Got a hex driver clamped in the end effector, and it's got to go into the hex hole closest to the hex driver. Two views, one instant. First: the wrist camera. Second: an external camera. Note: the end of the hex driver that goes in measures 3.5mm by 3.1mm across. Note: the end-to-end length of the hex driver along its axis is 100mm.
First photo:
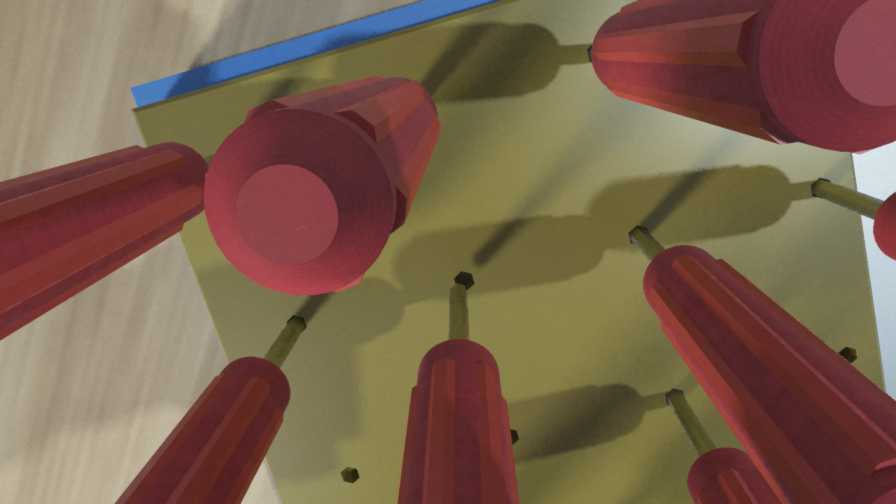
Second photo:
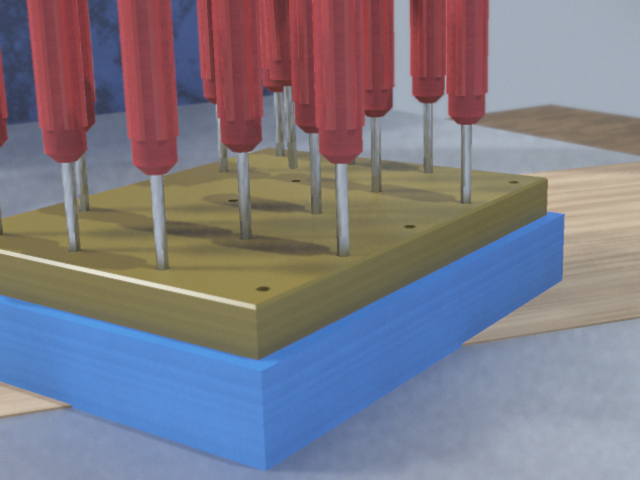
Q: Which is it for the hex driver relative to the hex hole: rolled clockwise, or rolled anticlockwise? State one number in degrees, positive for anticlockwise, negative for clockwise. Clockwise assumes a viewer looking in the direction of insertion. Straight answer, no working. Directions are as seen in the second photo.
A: -2

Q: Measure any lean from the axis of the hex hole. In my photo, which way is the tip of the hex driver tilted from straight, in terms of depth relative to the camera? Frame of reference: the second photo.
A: Away from the camera

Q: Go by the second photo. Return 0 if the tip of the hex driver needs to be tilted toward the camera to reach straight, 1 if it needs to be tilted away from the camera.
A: 0

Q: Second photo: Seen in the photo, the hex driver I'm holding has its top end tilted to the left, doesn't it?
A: Yes

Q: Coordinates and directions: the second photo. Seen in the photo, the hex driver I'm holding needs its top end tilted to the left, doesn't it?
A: No

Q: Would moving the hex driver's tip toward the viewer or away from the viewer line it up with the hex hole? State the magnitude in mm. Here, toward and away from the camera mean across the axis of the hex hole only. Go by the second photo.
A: 0.5 mm toward

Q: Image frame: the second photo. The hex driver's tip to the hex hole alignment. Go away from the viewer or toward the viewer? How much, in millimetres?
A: 0.5 mm toward

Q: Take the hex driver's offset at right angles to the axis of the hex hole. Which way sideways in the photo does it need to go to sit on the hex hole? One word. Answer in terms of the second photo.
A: right

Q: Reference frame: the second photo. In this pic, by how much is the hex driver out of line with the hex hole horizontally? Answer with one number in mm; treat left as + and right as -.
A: +1.0 mm

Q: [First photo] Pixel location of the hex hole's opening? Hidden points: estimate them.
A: (464, 280)

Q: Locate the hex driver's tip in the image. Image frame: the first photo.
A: (458, 290)

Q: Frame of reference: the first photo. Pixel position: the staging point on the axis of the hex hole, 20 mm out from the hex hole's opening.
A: (462, 316)

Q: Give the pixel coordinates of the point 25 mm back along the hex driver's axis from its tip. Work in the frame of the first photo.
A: (458, 348)

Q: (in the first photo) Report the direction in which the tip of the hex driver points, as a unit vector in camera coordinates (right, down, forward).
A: [0.00, -0.31, 0.95]

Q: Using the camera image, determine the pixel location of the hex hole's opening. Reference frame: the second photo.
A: (296, 180)

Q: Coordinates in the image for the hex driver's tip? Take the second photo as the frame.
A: (293, 167)

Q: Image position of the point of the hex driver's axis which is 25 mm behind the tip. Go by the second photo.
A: (288, 101)

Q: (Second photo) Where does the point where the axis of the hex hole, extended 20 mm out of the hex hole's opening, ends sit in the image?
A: (294, 127)

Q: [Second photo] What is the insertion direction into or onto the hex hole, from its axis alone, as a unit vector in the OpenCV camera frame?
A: [0.03, 0.96, 0.27]

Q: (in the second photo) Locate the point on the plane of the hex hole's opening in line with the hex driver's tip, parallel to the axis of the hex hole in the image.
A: (293, 180)

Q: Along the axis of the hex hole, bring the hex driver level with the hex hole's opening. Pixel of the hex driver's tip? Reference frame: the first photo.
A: (459, 283)
